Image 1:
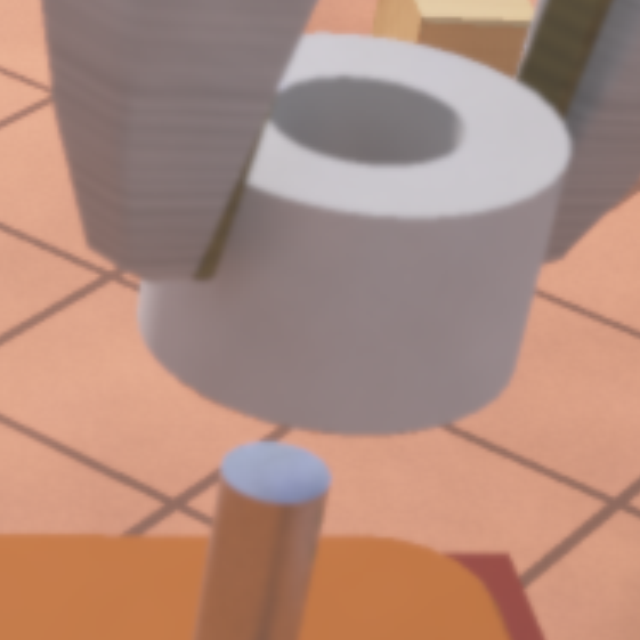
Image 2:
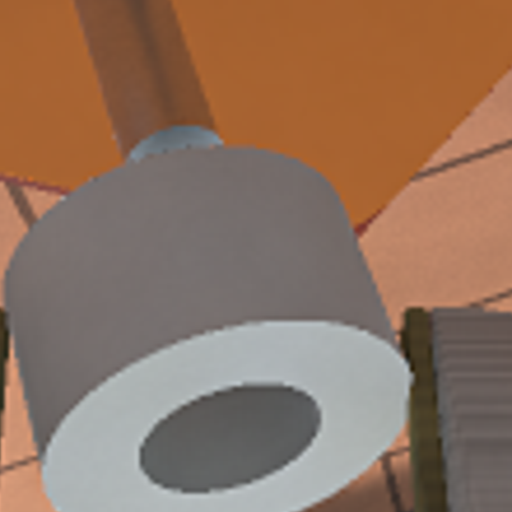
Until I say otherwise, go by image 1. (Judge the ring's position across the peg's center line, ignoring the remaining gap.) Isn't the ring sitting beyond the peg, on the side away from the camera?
Yes

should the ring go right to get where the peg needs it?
no
